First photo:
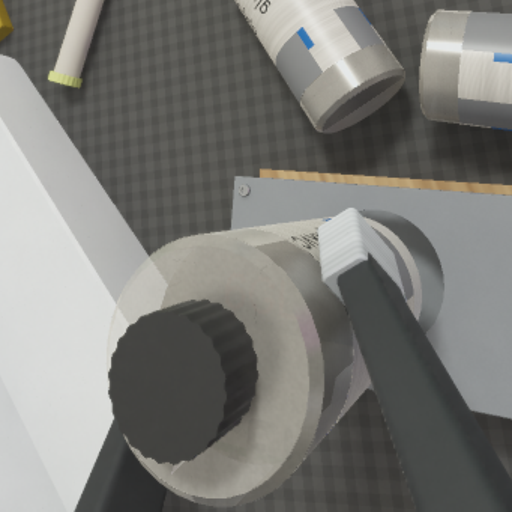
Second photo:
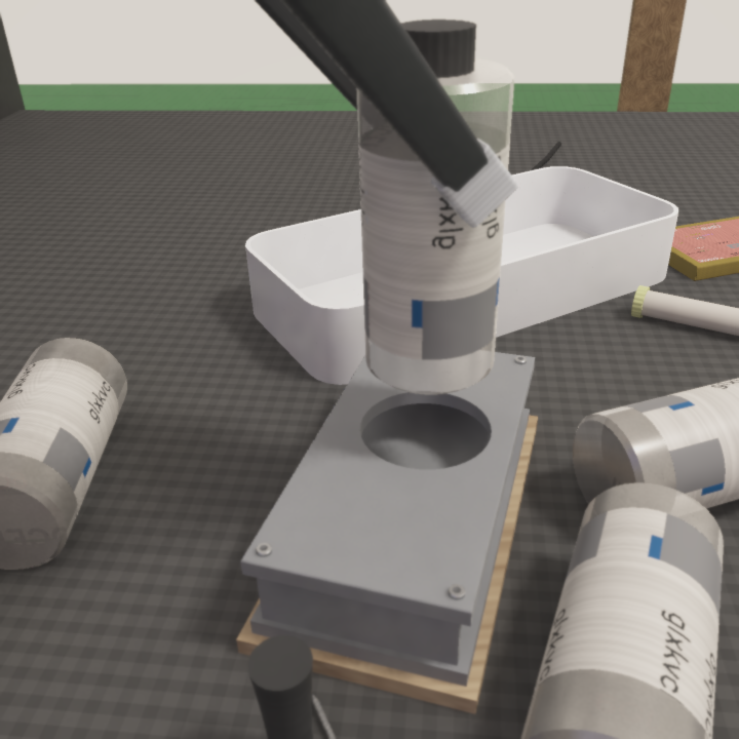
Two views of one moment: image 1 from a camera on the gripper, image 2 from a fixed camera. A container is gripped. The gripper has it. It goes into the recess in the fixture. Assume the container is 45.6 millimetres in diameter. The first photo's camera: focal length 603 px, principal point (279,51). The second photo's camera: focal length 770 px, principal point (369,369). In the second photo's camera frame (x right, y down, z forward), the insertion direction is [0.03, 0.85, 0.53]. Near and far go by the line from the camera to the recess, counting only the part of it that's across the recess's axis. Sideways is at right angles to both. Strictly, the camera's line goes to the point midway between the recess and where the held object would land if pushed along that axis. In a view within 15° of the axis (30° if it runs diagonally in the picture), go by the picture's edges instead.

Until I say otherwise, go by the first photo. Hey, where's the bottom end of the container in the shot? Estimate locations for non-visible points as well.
(353,286)
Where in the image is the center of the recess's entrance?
(376,278)
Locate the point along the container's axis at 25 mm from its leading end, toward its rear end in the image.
(329,299)
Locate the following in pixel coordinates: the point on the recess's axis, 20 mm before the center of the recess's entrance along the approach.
(361,286)
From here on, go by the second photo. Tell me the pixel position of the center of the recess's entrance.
(425,427)
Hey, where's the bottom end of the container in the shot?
(429,362)
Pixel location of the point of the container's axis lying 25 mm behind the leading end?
(430,299)
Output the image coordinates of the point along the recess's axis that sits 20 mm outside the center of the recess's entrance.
(426,383)
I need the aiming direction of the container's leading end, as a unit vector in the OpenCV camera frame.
[0.03, 0.85, 0.53]
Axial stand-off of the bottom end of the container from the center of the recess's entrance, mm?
28.9 mm
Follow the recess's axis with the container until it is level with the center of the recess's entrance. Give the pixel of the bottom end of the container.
(428,427)
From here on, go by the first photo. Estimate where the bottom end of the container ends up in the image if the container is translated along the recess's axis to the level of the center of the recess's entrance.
(374,275)
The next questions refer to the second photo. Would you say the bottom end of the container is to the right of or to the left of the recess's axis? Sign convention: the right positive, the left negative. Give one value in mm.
1.0
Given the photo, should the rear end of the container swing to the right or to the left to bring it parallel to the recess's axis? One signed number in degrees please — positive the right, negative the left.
0.0
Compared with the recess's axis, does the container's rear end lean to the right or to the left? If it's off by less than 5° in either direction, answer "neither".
neither
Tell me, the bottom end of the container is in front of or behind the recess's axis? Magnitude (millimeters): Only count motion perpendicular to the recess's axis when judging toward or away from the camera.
0.3 mm behind
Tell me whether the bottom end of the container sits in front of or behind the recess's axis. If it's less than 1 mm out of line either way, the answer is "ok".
ok
